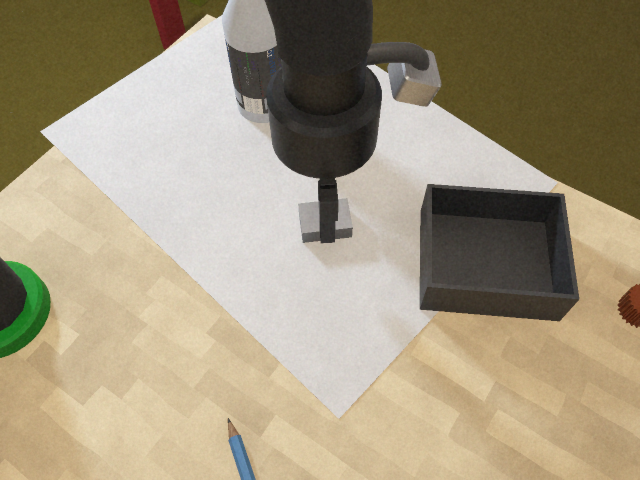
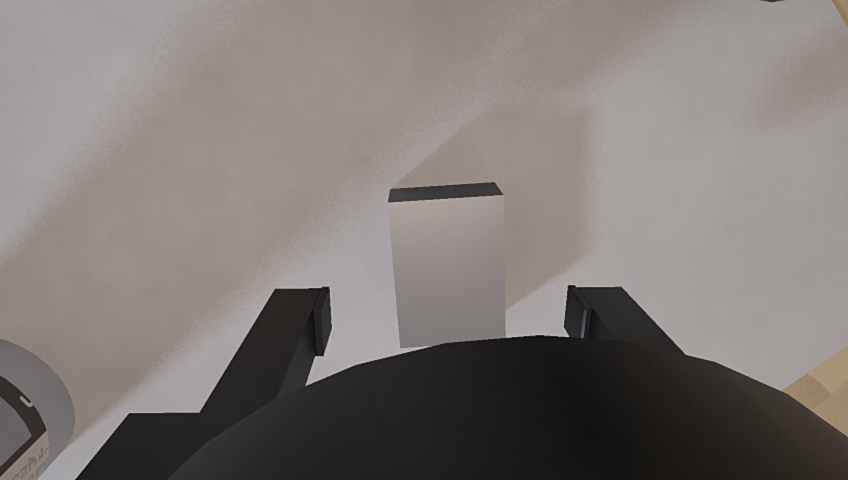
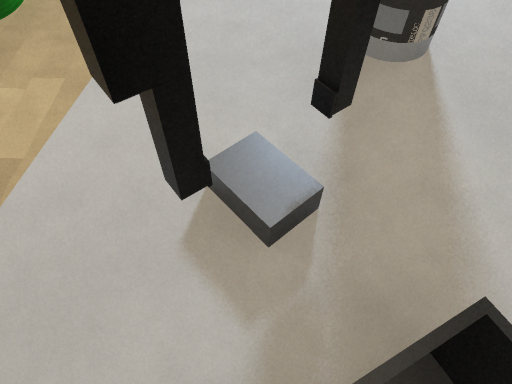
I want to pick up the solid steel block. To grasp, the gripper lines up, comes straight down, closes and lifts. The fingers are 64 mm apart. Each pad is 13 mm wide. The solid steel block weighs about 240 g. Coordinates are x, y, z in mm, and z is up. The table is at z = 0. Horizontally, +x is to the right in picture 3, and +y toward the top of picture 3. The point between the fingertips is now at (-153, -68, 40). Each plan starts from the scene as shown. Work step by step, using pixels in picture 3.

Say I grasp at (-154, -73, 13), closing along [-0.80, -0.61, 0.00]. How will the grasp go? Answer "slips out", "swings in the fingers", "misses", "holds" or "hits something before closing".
Open fingertips: (205, 220) and (308, 157)
Their height above the table: 13 mm
Way in: clear.
The fingers overlap it by 5 mm from their tips.
Width at the pads: 34 mm
Once gripped, the pads press on it head-on.
Weight: about 240 g
Center of mass: (261, 186), 2 mm horizontally from the middle of where it's gripped
The pads can hold that.
Answer: holds

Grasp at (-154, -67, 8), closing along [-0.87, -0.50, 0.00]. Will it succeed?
Open fingertips: (203, 209) and (312, 160)
Their height above the table: 8 mm
Way in: clear.
The fingers overlap it by 10 mm from their tips.
Width at the pads: 36 mm
Once gripped, the pads press on it about 10° from head-on.
Weight: about 240 g
Center of mass: (261, 186), 3 mm horizontally from the middle of where it's gripped
The pads can hold that.
Answer: Yes

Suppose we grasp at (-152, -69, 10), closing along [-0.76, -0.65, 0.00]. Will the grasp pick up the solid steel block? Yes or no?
Open fingertips: (214, 219) and (310, 153)
Their height above the table: 10 mm
Way in: clear.
The fingers overlap it by 8 mm from their tips.
Width at the pads: 34 mm
Once gripped, the pads press on it head-on.
Weight: about 240 g
Center of mass: (261, 186), 1 mm horizontally from the middle of where it's gripped
The pads can hold that.
Answer: Yes
